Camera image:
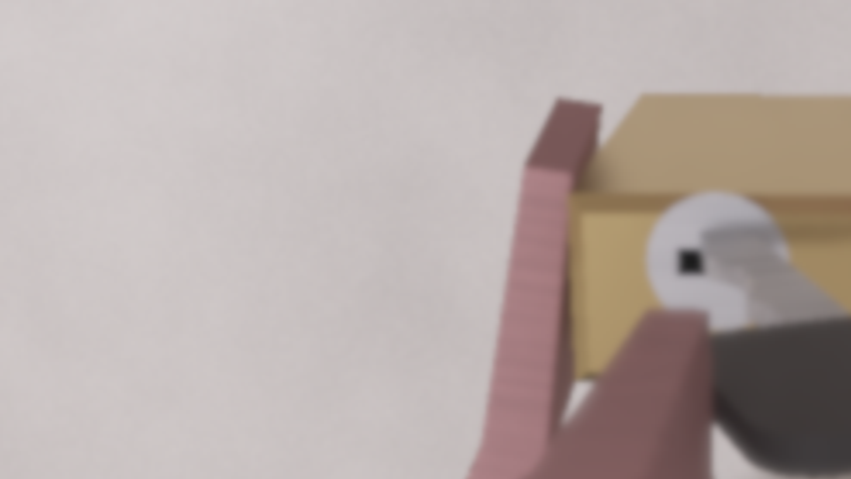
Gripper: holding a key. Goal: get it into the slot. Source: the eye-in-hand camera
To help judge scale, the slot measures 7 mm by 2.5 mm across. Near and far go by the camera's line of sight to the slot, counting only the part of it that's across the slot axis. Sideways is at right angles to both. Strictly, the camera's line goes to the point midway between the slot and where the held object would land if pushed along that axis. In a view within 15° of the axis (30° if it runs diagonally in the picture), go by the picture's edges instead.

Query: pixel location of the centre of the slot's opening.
(717,261)

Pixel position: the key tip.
(710,239)

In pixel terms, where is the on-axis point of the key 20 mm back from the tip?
(784,305)

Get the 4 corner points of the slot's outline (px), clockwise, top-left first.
(677,247), (758,248), (758,276), (677,275)

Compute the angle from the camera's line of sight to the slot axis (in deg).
16.6 degrees

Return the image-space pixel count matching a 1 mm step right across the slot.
11.7

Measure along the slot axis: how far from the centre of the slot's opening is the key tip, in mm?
1 mm

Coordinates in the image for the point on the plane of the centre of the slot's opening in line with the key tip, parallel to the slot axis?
(711,236)

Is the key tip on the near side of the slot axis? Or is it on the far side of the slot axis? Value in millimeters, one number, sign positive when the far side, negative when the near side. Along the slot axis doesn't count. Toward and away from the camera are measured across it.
-2

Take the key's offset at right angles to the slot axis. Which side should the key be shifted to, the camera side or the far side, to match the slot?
The far side, 2 mm.

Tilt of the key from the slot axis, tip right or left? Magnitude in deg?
left, 21.2 degrees

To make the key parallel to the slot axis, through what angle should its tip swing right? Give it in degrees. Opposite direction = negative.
21.2
